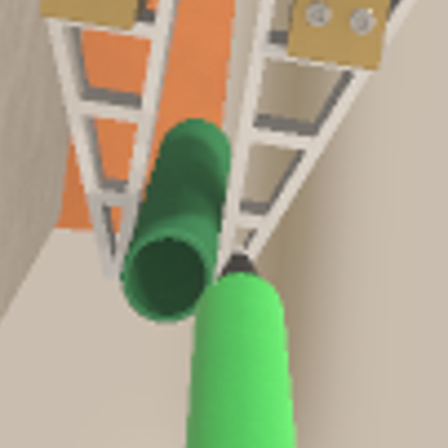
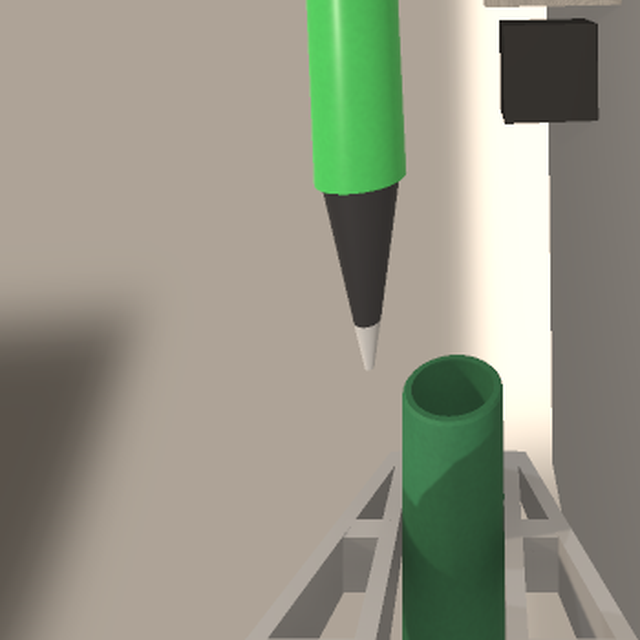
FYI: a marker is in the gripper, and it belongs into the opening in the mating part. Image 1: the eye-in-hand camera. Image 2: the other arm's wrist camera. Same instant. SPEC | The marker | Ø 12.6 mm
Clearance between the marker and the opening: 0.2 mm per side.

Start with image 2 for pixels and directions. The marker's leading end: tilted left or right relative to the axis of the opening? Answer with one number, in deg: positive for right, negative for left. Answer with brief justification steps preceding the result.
Leading end at (369, 367)
50 mm back along its center line: (353, 9)
If it were straight, that would be at (371, 8)
The difference has a component of 16.7 px left
At about 7.1 px/mm, that's 16.7 / 7.1 = 2.4 mm
Its rear end leans asin(2.4 / 50) = 3° that way, so its leading end points right
=> 3
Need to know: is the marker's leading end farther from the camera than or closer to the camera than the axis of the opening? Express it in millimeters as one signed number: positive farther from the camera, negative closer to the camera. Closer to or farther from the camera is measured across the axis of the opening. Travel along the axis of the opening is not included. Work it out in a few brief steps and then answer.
Image 2: leading end at (369, 367), opening at (453, 385)
Image 1: leading end at (238, 248), opening at (167, 277)
Let g be the gap along the axis, d the offset away from image 2's camera, and s the offset to the right in image 2
s ≈ -12.2 mm
In image 2 it looks 2.6 mm out along the axis: 0.83 g + 0.55 d + 0.04 s = 2.6
In image 1 it looks -6.2 mm out along the axis: 0.41 g + 0.89 d + 0.19 s = -6.2
Solving: g = 9.5 mm, d = -8.7 mm
=> -8.7
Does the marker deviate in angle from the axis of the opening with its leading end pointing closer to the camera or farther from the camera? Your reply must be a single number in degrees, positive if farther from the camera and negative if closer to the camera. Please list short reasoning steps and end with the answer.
If it were straight, the marker would be seen about 58° from end-on
It's seen about 56° from end-on
Its rear end leans 58 - 56 = 2° closer to the camera, so its leading end points farther from the camera
=> 2
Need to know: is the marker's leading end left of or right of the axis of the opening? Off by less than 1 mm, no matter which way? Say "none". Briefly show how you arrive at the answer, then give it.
Leading end at (369, 367), opening at (453, 385)
Gap along the axis ≈ 9.4 mm
Pushed straight in, it lands at (369, 438)
Its miss has a component of 84.0 px left
Scale that way ≈ 6.88 px/mm
Offset = 84.0 / 6.88 = 12.2 mm
=> left
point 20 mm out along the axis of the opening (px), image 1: (154, 334)
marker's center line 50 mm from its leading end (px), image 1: (240, 403)
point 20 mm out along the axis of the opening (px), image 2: (452, 254)
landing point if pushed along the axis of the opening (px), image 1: (240, 225)
